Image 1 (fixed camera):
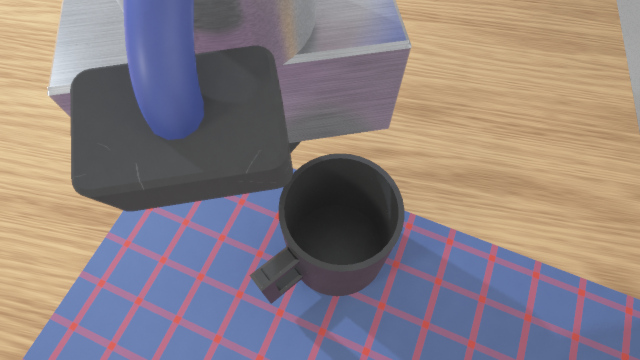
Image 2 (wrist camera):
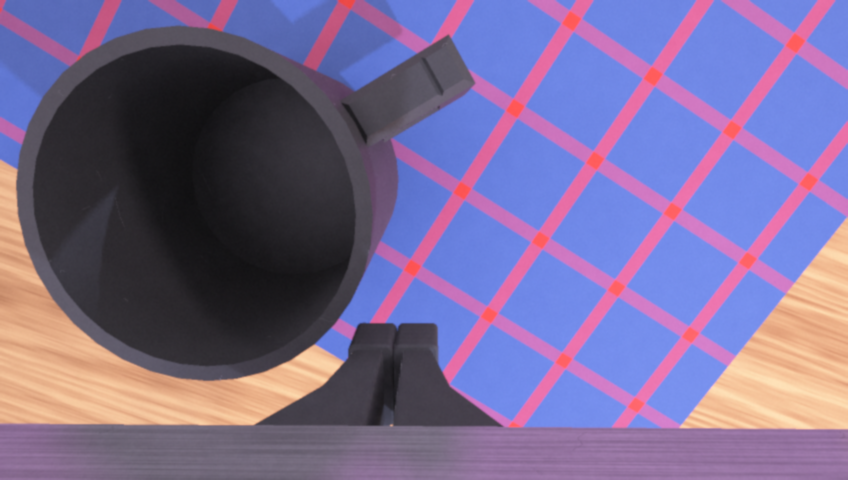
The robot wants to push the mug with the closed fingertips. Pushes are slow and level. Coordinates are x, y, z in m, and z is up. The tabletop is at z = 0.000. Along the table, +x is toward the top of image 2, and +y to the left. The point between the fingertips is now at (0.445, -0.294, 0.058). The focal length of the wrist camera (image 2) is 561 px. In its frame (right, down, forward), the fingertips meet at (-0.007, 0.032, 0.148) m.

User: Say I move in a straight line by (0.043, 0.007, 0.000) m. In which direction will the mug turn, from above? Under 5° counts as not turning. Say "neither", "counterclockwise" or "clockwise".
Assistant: counterclockwise

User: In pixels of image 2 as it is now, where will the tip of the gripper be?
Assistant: (366, 199)

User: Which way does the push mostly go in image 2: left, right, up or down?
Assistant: up

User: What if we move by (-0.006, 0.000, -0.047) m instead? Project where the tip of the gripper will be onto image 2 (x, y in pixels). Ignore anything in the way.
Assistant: (406, 320)

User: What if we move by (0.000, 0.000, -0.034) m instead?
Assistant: (404, 317)
